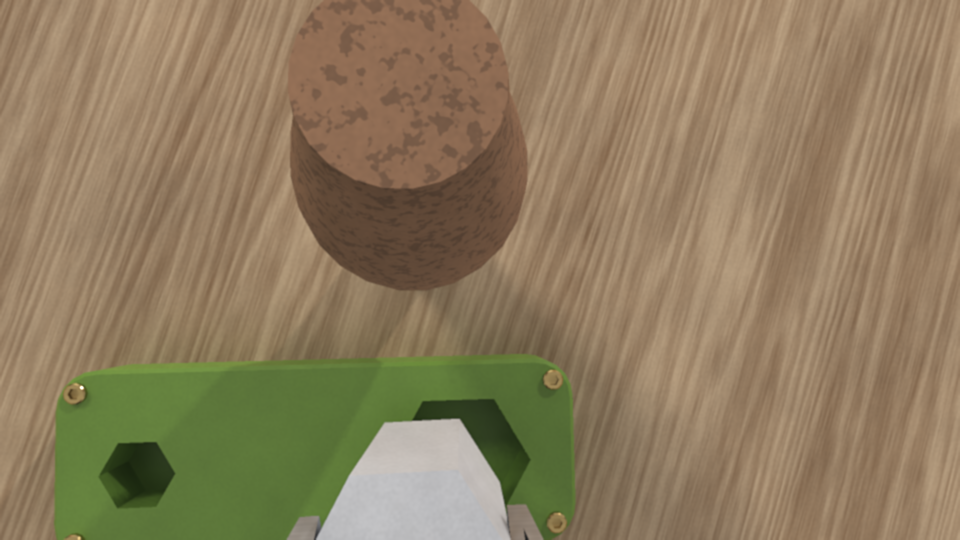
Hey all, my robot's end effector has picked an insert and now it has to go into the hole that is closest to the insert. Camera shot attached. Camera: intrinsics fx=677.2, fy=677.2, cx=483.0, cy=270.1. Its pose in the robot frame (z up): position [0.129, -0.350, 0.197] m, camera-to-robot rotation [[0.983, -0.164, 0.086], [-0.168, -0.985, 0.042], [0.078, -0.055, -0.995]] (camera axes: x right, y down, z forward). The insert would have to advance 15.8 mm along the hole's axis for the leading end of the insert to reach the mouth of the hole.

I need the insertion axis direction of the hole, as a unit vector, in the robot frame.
[0.00, 0.00, -1.00]
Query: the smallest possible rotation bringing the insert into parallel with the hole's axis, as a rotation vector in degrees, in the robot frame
[0, 3, 0]
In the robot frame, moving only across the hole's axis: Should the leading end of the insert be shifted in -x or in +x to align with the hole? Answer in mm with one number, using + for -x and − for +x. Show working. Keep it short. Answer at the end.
Move right ≈ 8.8 mm, along [0.99, -0.17, 0.00]
Move down in the image ≈ -1.8 mm, along [-0.17, -0.99, 0.00]
x: 8.8 × 0.99 + -1.8 × -0.17 = 9.0 mm
=> -9.0
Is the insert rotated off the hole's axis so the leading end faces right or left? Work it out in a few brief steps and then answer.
Leading end at [424, 486]
30 mm back along its center line: [416, 528]
If it were straight, that would be at [423, 527]
The difference has a component of 7.6 px left
At about 5.29 px/mm, that's 7.6 / 5.29 = 1.4 mm
Its rear end leans asin(1.4 / 30) = 3° that way, so its leading end points right
=> right
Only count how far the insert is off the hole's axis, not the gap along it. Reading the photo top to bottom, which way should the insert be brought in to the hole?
Toward the top
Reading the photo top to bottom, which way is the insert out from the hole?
Toward the bottom
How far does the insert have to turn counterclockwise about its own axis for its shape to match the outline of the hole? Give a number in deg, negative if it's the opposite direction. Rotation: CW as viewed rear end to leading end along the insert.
-1
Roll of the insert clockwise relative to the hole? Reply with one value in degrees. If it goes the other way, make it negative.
-1
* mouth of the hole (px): [459, 462]
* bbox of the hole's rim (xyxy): [391, 399, 526, 527]
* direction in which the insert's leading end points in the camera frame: [-0.03, 0.05, 1.00]
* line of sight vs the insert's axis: 15°
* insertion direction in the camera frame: [-0.08, 0.06, 1.00]
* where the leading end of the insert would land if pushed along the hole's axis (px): [425, 470]
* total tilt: 3°
